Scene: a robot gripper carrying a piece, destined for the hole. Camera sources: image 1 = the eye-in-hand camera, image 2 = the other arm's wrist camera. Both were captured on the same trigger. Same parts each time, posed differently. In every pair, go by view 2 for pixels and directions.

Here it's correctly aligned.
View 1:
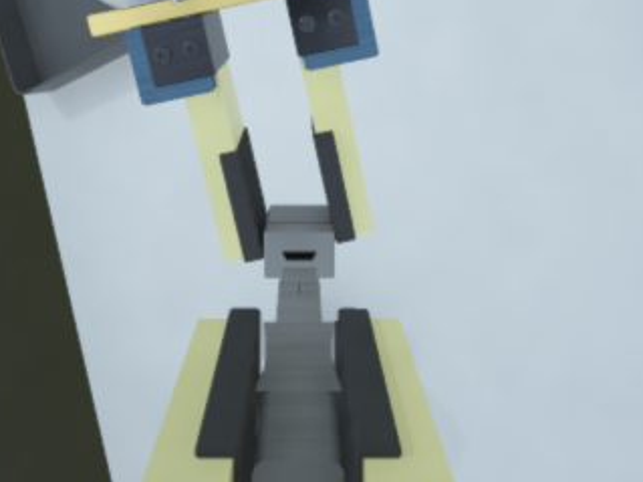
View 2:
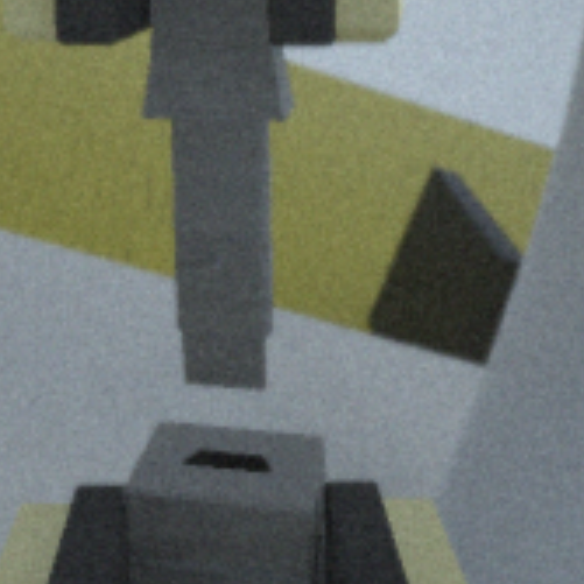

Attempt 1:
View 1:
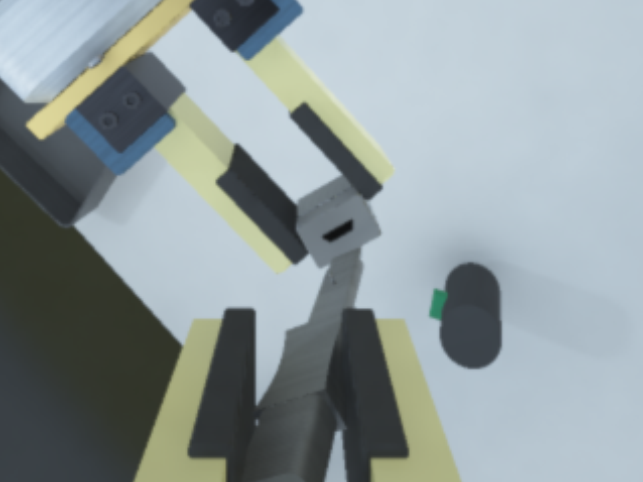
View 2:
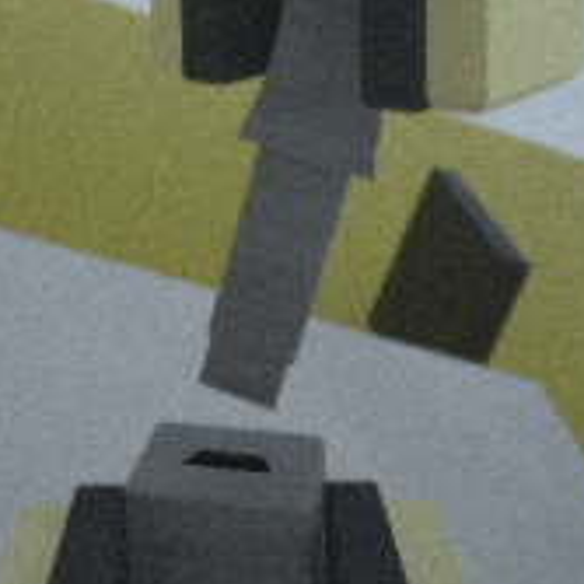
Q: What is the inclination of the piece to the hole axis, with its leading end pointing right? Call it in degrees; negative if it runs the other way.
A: -16
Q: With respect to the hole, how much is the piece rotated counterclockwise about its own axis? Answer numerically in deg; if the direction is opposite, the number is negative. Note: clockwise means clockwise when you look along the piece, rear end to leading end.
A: 0
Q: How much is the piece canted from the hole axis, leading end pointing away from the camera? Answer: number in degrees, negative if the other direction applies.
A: 4

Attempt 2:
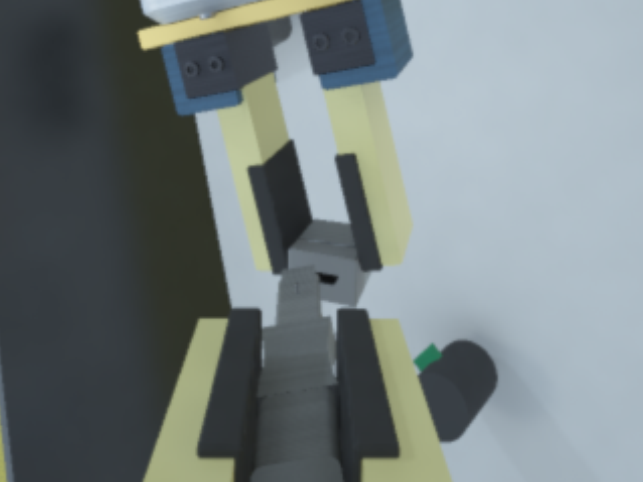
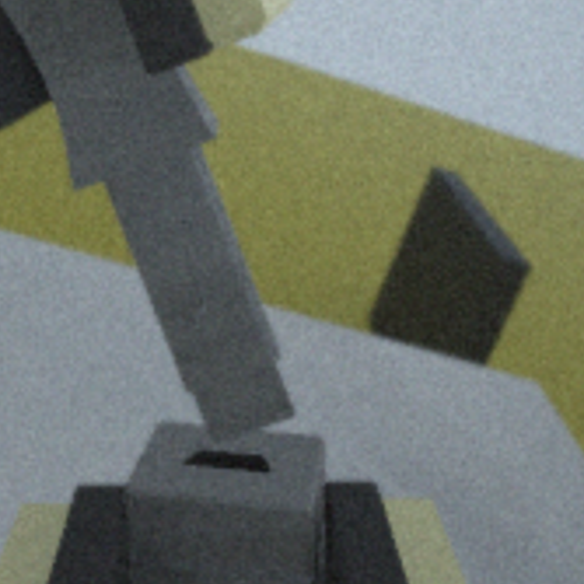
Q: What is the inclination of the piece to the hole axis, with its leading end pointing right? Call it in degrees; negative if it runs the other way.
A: 20
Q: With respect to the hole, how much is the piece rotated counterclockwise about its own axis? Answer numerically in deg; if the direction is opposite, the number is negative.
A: 10
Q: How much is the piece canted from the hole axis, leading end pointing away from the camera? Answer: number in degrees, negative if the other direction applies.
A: -3

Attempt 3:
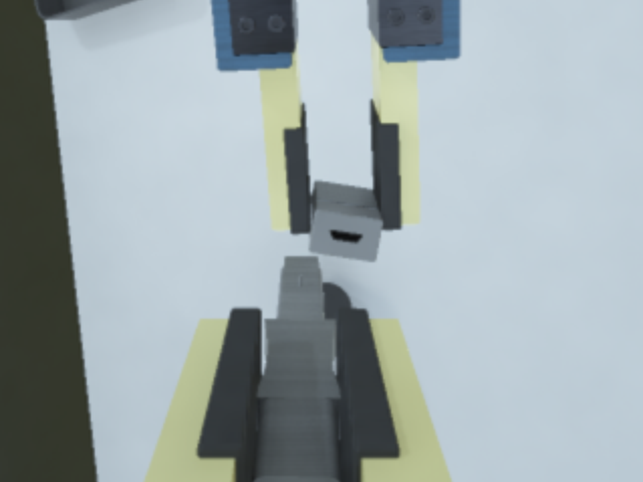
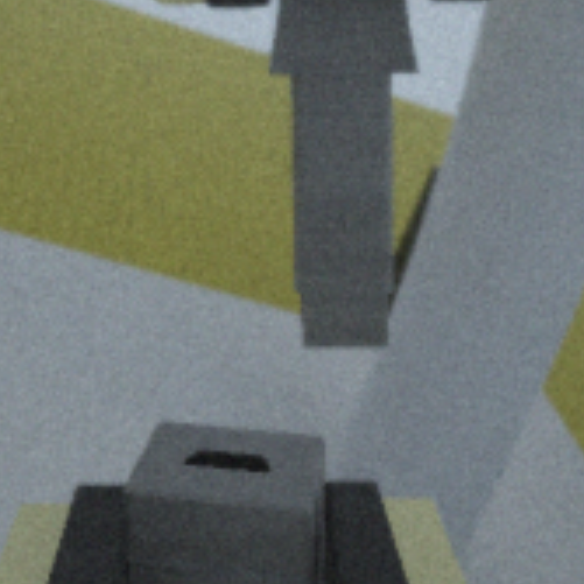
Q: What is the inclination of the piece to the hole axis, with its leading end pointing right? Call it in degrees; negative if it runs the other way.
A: 0
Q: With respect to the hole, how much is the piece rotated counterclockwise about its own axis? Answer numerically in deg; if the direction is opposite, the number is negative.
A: 9
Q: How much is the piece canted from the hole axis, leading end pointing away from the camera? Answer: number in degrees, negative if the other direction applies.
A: 0

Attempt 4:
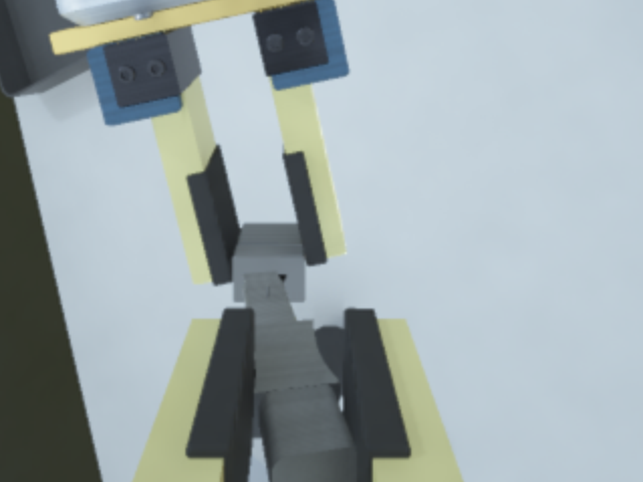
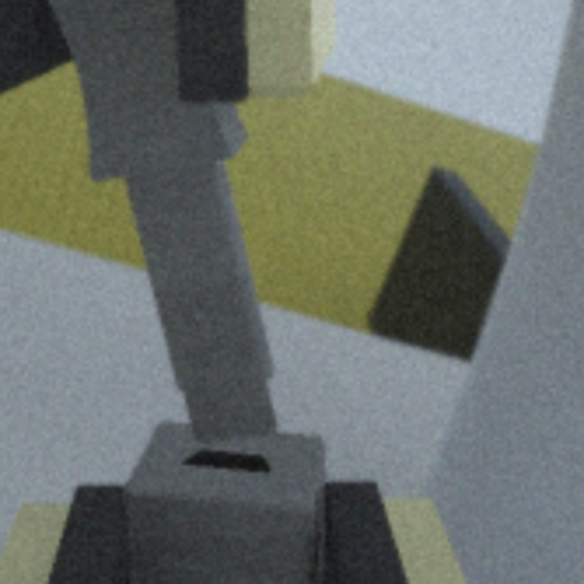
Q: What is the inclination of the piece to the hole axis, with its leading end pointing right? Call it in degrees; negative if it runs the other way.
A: 12
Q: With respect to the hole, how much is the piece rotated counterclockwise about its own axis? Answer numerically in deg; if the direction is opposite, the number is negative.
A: -1
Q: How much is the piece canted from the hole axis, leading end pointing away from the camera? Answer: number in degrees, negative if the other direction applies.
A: -1

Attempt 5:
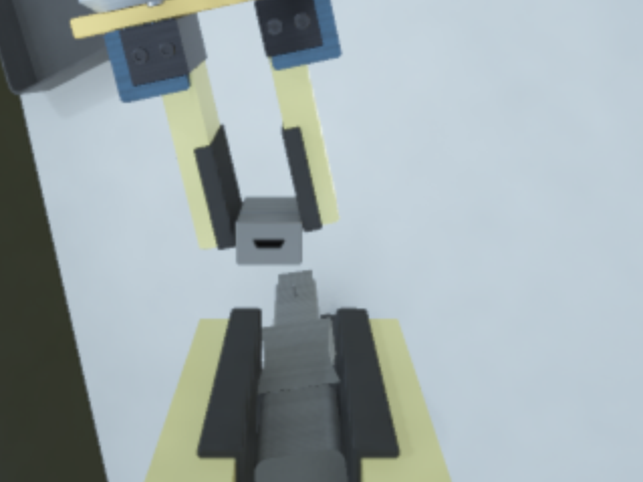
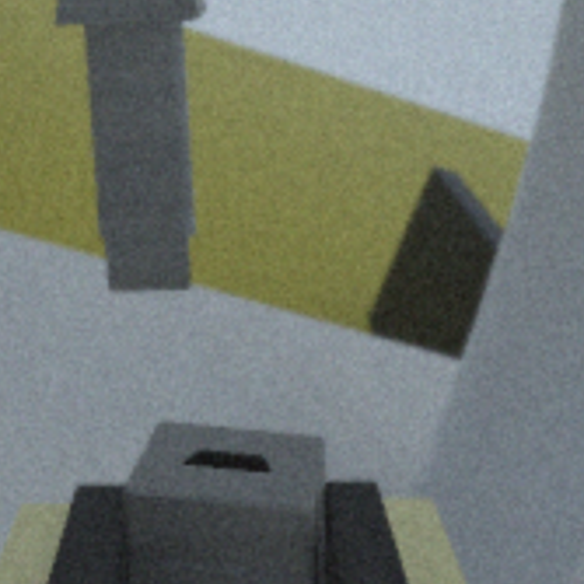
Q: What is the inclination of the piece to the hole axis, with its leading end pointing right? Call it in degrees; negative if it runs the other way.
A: 2
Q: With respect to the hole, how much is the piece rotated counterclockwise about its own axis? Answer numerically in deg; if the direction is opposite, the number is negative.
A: 8
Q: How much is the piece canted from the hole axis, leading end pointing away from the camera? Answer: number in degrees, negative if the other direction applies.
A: 1
